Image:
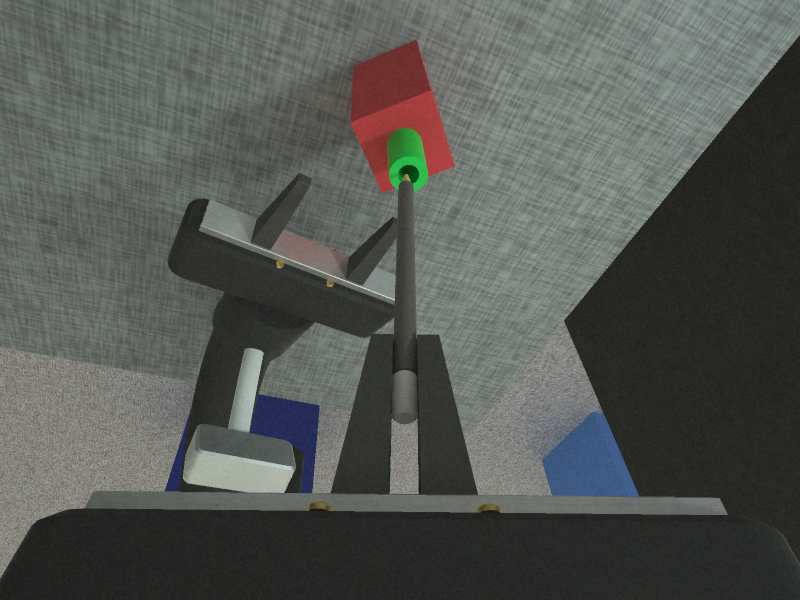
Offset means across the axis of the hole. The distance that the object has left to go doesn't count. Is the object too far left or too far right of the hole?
left
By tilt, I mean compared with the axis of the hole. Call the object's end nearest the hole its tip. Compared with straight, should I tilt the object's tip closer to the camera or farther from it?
Closer to the camera.
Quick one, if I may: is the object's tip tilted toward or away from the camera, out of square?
Away
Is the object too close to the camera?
Yes.
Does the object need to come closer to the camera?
No.
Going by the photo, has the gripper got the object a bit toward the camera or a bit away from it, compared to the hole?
A bit toward the camera, 1.9 mm.
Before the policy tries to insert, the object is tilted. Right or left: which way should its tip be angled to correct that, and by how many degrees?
Left, 3 degrees
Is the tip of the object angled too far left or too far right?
Too far right
